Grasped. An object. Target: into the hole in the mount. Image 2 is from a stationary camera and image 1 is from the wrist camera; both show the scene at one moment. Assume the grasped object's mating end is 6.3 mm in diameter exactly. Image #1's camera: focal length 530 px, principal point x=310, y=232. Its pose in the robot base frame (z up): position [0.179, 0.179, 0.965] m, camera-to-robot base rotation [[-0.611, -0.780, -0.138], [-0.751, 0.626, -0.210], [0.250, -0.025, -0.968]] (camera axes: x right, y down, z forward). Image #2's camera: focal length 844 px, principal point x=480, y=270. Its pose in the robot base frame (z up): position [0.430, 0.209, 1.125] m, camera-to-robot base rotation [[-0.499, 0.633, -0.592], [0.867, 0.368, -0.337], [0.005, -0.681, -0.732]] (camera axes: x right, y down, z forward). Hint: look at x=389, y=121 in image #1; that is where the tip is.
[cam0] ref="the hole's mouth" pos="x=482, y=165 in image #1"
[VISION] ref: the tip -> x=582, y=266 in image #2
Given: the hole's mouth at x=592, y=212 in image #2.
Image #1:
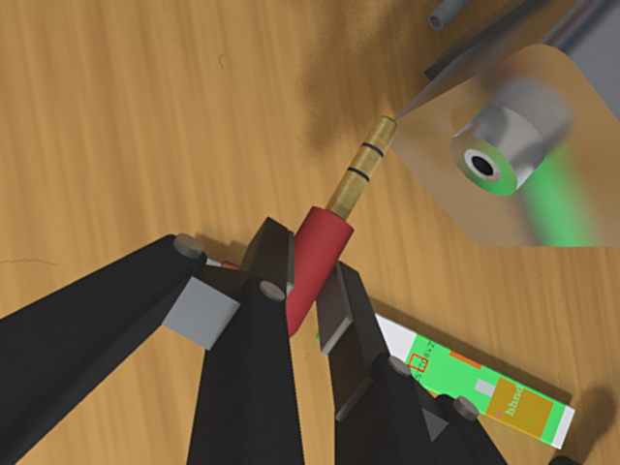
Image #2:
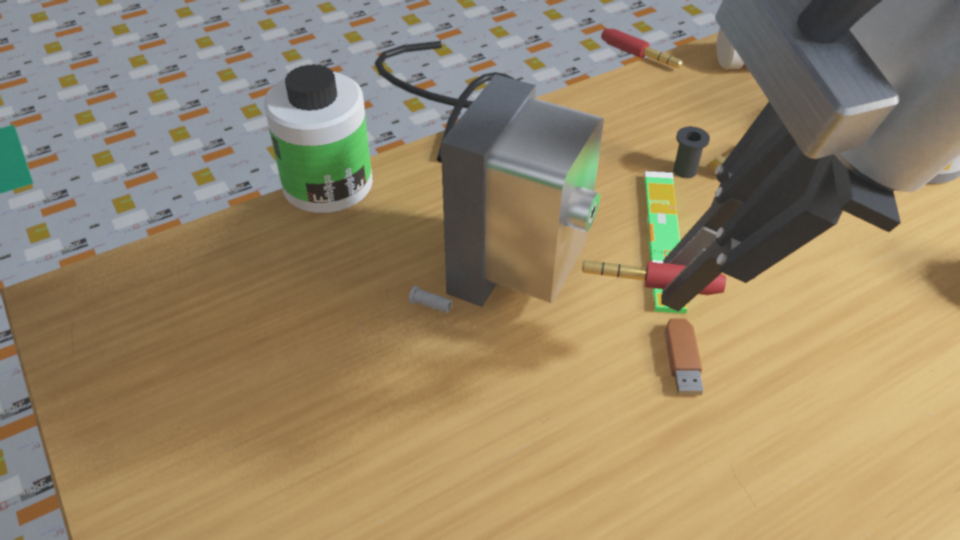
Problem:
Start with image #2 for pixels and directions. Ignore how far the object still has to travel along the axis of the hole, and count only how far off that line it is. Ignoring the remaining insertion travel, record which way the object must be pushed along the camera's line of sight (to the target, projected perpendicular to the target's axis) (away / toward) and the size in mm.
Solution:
Away, 6 mm
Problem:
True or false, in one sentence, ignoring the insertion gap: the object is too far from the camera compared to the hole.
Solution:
False, it is not too far from the camera.
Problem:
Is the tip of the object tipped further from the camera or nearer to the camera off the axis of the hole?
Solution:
nearer
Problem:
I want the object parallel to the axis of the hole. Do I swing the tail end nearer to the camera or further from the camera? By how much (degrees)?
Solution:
nearer, 11 degrees
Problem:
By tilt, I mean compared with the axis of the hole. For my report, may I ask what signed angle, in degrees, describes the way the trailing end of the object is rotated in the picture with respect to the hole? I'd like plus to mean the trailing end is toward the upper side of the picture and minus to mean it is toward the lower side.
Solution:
+11°
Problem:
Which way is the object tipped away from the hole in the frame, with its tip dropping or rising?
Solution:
dropping
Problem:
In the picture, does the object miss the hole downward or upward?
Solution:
It misses downward in the picture.
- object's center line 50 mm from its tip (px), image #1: x=293, y=288
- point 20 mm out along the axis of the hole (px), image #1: x=428, y=221
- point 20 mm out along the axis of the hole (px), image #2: x=632, y=225
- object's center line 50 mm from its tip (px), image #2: x=690, y=279
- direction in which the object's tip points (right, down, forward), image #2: [-0.99, -0.13, 0.11]
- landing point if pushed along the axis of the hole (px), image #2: x=573, y=263
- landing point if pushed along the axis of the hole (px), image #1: x=400, y=110
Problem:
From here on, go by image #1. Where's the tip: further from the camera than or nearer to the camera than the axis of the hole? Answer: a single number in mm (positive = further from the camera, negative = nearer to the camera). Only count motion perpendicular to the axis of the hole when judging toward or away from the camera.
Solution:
9
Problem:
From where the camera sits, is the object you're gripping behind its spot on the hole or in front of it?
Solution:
Behind
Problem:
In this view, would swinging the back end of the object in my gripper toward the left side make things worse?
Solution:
No
